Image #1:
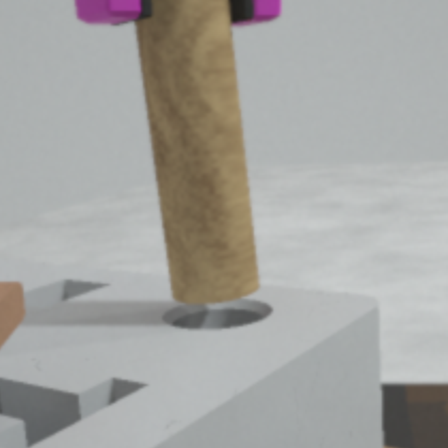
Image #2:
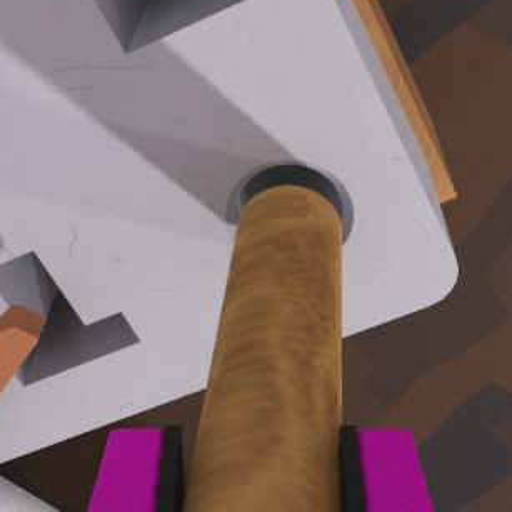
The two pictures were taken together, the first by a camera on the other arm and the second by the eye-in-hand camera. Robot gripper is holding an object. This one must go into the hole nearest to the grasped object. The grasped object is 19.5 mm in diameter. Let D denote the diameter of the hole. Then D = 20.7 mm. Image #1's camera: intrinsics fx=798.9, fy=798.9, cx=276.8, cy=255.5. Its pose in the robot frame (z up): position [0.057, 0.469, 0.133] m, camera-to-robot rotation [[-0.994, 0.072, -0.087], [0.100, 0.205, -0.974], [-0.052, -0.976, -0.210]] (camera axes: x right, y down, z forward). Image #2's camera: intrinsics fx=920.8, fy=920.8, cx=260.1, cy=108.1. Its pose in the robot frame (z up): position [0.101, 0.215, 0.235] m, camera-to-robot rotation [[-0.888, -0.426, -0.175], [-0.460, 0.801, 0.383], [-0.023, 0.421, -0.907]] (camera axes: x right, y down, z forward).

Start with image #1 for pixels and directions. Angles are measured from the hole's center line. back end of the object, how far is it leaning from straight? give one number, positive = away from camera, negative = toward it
-2°
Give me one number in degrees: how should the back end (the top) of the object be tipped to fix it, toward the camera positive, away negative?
-2°
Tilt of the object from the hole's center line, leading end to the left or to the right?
right
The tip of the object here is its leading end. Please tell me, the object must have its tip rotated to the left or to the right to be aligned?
To the left.
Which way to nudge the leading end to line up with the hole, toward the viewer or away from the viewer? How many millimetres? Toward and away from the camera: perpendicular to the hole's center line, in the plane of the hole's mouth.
toward, 0.1 mm
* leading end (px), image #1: x=216, y=290
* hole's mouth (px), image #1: x=217, y=313
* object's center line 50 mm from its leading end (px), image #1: x=187, y=59
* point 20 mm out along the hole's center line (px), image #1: x=211, y=224
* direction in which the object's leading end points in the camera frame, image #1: [0.10, 0.97, 0.24]
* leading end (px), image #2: x=289, y=230
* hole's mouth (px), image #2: x=289, y=216
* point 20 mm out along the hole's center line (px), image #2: x=290, y=277
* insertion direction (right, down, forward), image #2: [0.02, -0.42, 0.91]
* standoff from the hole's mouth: 5.2 mm
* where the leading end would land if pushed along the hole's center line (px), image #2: x=289, y=216
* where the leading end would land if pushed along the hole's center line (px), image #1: x=217, y=312
